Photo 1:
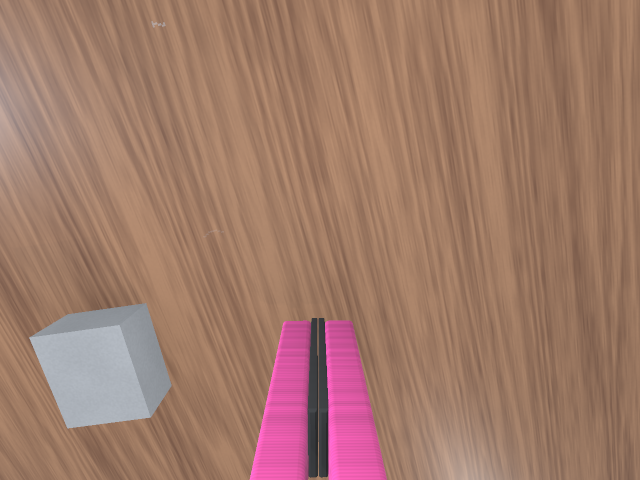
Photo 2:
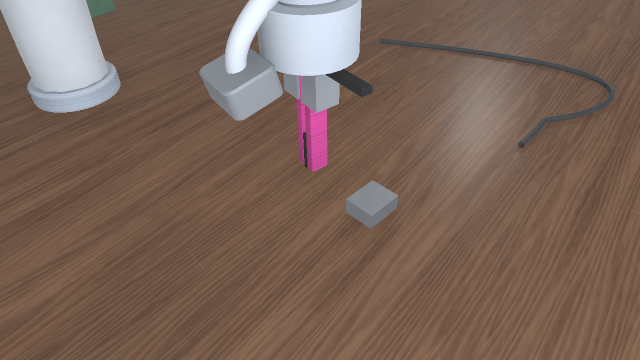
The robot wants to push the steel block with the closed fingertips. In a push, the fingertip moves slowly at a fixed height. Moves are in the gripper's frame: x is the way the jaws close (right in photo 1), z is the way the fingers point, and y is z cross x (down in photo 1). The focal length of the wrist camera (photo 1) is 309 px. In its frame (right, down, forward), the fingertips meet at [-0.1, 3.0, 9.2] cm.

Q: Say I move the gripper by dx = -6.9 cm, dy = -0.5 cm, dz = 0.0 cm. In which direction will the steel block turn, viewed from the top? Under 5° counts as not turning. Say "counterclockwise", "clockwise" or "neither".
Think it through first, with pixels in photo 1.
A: The push goes from [318, 341] to [82, 327].
In photo 1, it goes mostly left.
The center of mass is at [107, 364]. Projected to the push's height, it's at [103, 368].
The push's line passes above the center of mass.
Pushing left, above the center of mass, turns it counterclockwise.
Answer: counterclockwise
